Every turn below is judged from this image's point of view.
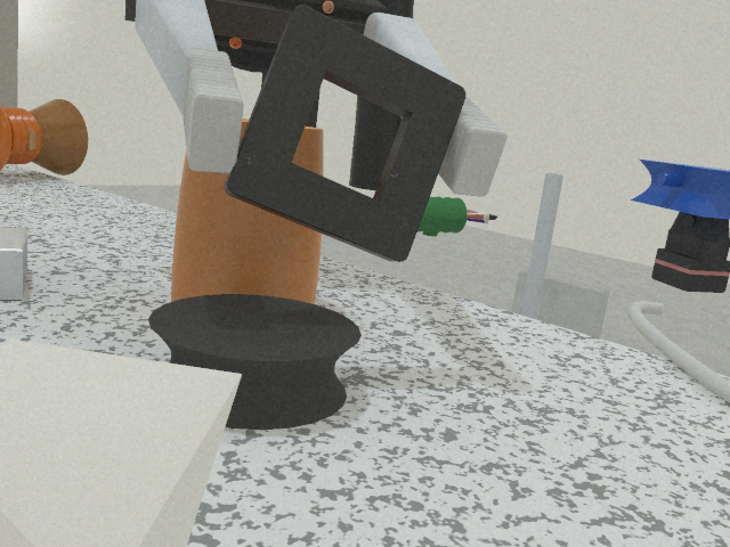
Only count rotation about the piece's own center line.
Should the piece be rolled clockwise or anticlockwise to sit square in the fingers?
anticlockwise
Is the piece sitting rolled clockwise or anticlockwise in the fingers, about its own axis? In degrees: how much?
clockwise, 18.1°
